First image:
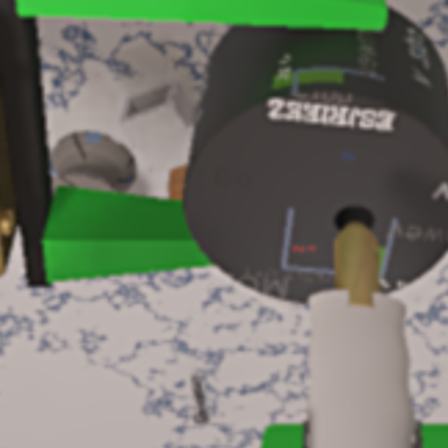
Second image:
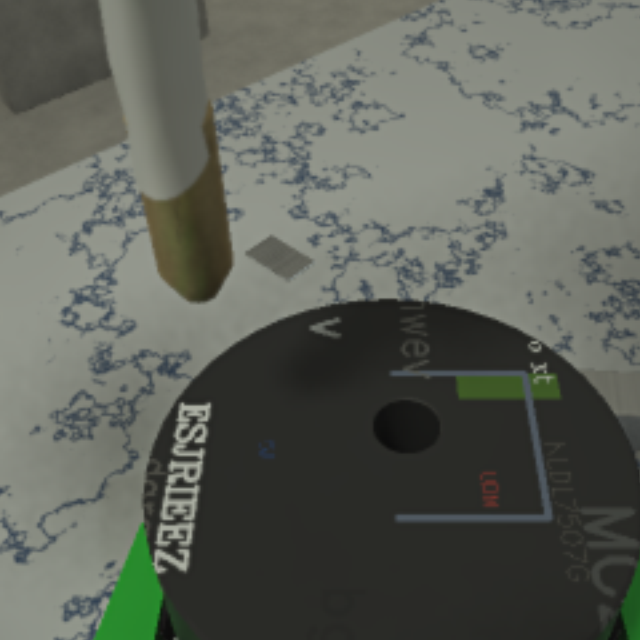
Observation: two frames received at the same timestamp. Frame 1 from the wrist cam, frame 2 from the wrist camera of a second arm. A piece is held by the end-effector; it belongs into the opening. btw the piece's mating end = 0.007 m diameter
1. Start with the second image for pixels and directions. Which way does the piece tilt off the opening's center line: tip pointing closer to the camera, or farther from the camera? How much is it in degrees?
0°
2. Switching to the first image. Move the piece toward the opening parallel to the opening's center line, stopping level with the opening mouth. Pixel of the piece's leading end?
(352, 137)
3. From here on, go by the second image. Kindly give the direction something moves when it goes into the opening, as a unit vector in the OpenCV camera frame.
[0.00, 0.69, 0.72]
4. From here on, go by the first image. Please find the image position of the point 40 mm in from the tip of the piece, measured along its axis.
(361, 438)
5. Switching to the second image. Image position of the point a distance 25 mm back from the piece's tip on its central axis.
(156, 46)
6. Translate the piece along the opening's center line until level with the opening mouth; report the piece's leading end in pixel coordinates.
(227, 447)
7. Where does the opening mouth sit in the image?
(406, 424)
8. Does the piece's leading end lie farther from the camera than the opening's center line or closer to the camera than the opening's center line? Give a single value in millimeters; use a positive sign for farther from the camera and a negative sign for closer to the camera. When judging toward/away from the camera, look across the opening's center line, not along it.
-1.7
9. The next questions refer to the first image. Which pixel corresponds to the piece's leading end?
(355, 230)
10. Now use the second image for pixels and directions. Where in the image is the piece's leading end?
(200, 290)
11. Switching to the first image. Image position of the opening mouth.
(354, 221)
